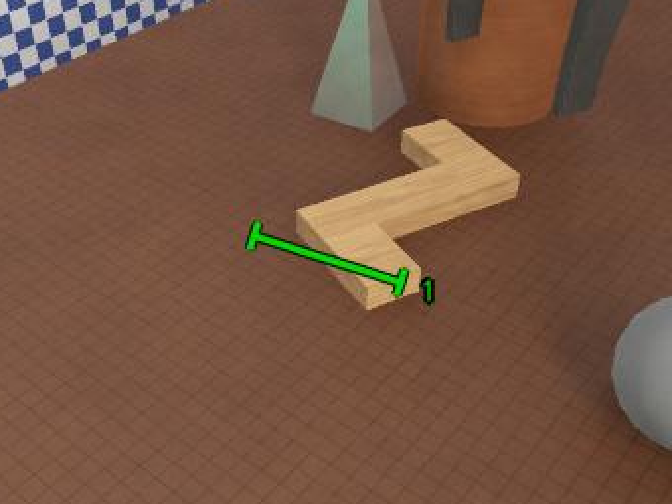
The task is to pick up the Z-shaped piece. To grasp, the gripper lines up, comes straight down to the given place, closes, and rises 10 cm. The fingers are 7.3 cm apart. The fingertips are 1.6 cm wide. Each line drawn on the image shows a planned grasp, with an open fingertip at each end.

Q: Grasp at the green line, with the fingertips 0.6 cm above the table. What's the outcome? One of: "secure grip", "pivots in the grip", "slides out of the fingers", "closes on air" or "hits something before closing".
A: hits something before closing
